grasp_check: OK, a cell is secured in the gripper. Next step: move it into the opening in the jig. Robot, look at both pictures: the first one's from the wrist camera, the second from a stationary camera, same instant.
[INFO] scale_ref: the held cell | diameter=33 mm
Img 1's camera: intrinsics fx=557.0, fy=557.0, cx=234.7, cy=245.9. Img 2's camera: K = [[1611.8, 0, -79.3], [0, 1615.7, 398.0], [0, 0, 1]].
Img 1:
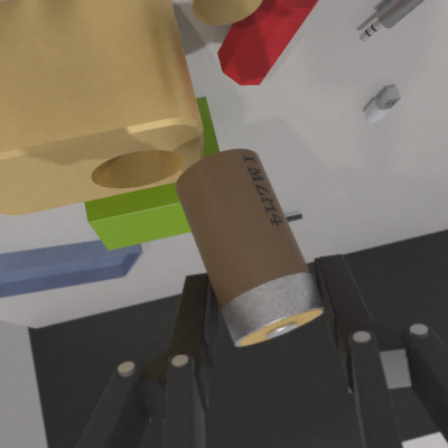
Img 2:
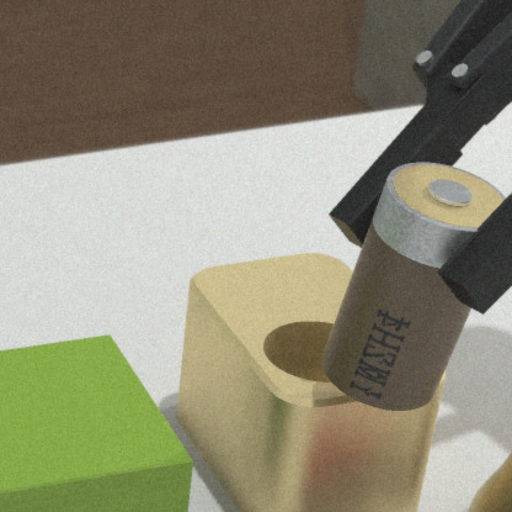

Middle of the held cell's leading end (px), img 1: x=217, y=173
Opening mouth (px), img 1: x=138, y=170
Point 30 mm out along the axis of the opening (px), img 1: x=155, y=247
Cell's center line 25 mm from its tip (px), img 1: x=241, y=233
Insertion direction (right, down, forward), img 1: [-0.24, -0.95, 0.21]
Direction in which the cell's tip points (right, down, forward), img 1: [-0.36, -0.88, 0.30]
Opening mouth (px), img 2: x=320, y=350
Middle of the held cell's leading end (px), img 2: x=378, y=374
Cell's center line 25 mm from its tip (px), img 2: x=405, y=304
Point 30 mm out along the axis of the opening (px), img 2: x=333, y=264
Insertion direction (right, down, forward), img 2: [0.01, 0.82, 0.57]
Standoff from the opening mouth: 8.9 mm
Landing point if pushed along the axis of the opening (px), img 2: x=373, y=400
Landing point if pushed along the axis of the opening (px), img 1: x=211, y=151

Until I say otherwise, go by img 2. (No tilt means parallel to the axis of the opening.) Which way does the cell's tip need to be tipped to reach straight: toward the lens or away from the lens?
Toward the lens, by 2.4°.

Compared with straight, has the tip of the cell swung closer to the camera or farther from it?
farther

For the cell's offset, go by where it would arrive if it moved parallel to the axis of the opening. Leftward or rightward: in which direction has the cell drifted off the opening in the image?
Rightward

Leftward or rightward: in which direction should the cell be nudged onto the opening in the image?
Leftward

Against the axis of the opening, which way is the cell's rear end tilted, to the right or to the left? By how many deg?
9.1° right

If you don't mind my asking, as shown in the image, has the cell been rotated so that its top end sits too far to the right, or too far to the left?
Its top end sits 9.1° too far to the right.

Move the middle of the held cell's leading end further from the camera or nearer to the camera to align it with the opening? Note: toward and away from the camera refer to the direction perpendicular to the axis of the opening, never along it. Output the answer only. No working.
Further

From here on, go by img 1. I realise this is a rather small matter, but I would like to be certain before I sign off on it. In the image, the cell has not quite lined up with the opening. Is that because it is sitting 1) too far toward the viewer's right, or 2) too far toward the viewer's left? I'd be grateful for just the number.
1

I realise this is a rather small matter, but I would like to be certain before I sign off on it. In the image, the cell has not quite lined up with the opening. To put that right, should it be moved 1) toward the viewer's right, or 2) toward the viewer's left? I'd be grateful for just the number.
2

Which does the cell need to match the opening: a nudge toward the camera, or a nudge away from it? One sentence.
It needs a nudge away from the camera.

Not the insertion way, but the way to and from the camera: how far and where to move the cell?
2.0 mm farther from the camera
